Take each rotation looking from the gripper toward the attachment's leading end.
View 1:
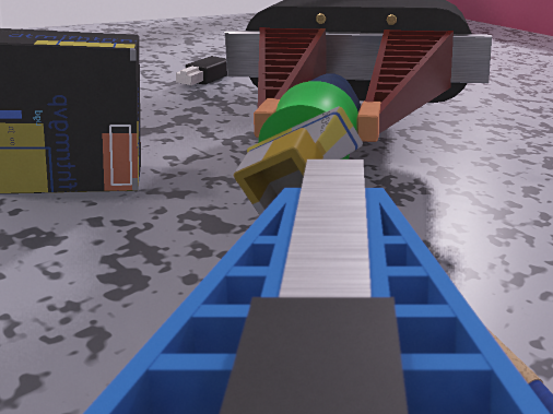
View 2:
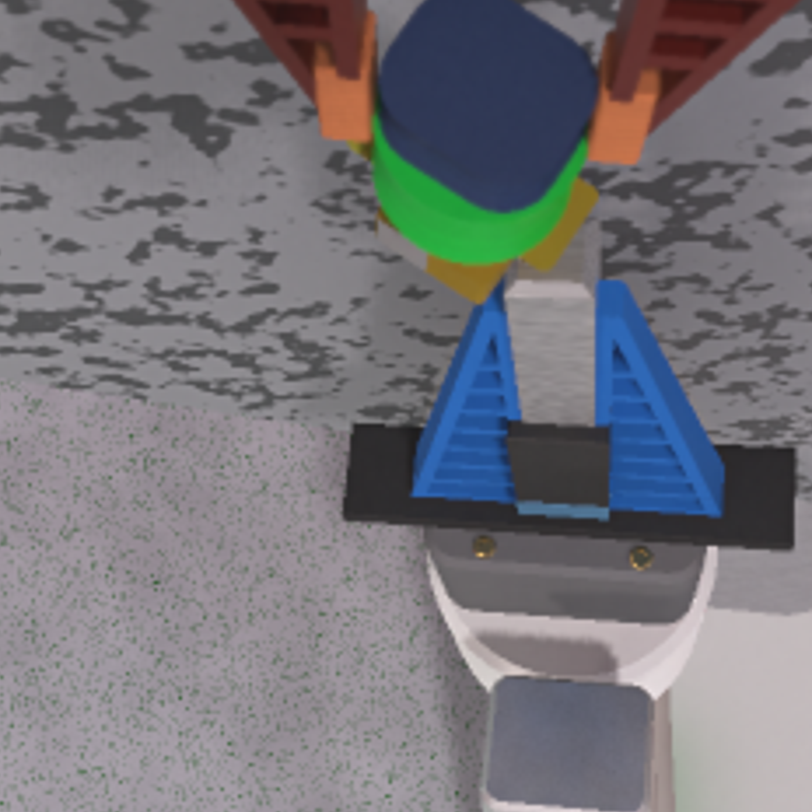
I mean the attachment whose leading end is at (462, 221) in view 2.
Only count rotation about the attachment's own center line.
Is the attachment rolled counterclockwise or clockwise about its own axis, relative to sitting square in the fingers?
clockwise
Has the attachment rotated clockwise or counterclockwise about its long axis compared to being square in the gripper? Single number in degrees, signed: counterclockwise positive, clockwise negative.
-28
